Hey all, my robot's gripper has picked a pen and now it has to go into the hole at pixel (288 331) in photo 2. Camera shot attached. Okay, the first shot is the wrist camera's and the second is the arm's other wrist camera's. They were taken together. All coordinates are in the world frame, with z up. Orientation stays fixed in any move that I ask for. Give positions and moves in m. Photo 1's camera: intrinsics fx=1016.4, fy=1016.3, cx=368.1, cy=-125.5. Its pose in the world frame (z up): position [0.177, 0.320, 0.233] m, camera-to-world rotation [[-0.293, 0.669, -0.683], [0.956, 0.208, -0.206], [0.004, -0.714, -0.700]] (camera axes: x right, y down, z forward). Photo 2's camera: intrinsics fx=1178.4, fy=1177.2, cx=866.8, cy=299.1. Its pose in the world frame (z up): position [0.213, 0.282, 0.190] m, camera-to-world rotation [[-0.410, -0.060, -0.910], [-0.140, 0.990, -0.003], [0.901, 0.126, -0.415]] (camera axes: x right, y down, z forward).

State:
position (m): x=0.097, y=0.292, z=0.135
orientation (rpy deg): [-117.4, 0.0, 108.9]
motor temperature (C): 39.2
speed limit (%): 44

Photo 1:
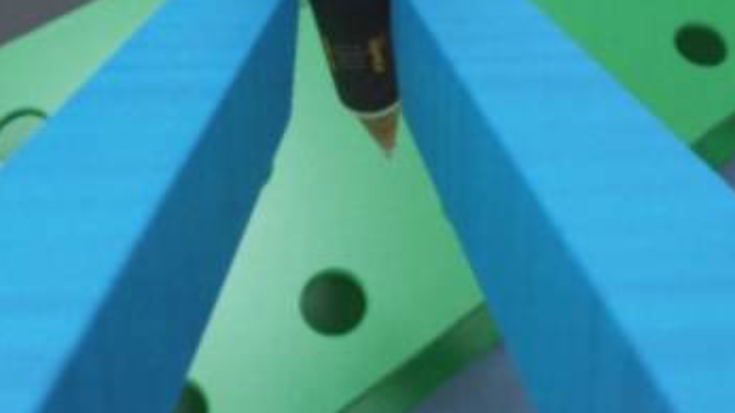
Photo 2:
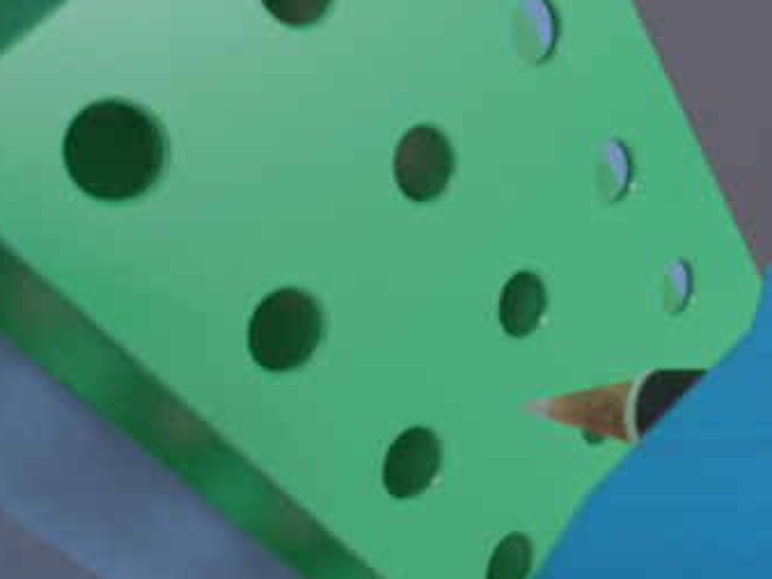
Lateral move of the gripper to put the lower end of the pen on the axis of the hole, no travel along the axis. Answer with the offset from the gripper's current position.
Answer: x=0.013, y=-0.005, z=0.000
